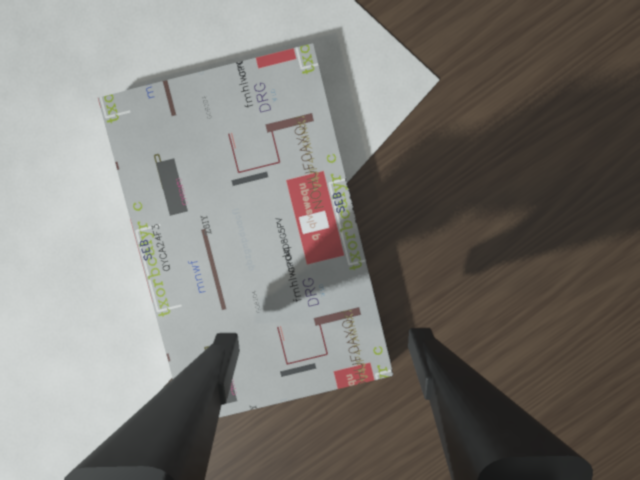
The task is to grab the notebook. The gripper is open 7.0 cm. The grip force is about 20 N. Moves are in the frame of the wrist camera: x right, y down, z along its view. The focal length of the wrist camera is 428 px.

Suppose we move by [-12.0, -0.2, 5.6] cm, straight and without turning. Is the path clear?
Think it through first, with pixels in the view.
Path of the gripper's tip: [323, 340] to [101, 311]
Height above the table: 3.0 cm to -2.5 cm
After 3.7 cm, a finger hits the notebook at [329, 337].
Answer: No.

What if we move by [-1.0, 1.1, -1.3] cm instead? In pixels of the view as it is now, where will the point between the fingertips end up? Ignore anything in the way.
[298, 376]

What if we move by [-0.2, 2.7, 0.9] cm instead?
[318, 398]

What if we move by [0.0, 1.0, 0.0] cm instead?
[323, 363]

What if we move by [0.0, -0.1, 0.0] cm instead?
[323, 338]

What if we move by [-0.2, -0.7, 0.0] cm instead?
[319, 324]

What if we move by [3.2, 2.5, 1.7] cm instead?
[394, 386]
